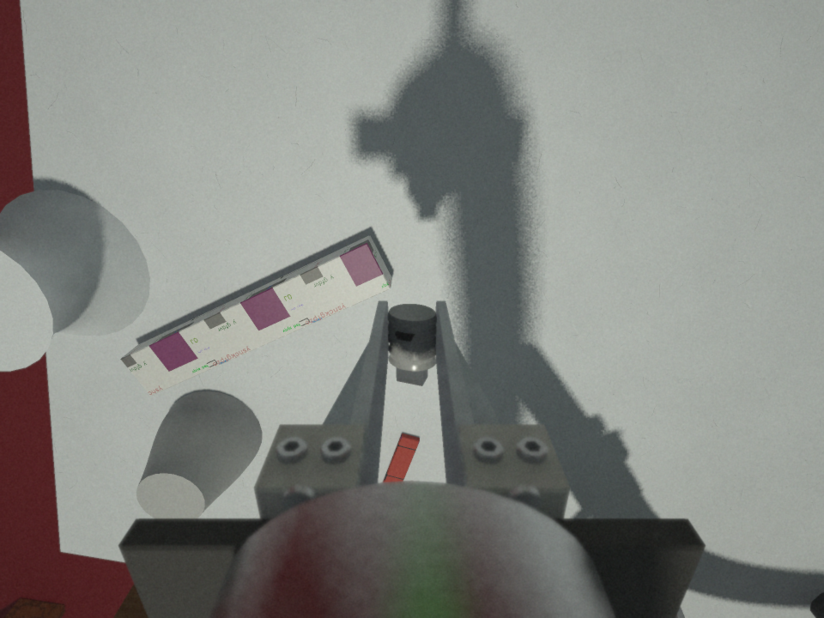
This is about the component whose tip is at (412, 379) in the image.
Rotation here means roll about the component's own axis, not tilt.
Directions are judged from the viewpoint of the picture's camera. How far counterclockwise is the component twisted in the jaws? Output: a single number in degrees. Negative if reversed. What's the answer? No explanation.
-19.3

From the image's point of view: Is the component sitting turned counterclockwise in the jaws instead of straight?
No

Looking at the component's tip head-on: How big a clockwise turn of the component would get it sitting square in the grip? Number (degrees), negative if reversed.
19.3
